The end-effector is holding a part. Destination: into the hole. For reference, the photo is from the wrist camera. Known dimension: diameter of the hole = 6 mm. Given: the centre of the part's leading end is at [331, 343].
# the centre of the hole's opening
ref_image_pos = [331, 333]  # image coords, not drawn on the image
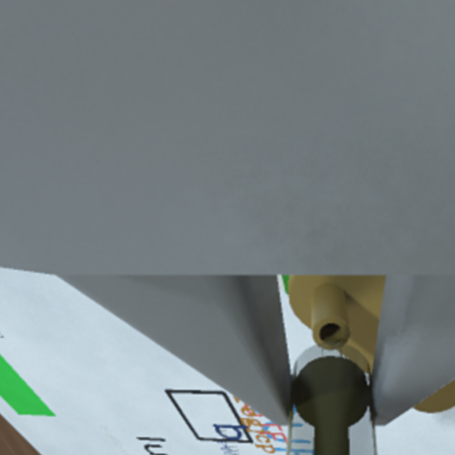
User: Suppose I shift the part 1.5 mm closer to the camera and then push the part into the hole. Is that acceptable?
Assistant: No. Tilt the part's tail end 2.6° right and 5.2° closer to the camera, pivoting on its leading end. Then make that move, and slide it straight in.
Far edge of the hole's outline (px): [332, 344]
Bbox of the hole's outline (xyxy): [319, 323, 343, 344]
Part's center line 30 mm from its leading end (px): [331, 422]
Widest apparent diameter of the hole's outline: 24 px
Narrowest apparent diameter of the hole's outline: 22 px
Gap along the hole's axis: 2.5 mm
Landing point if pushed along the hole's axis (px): [331, 339]
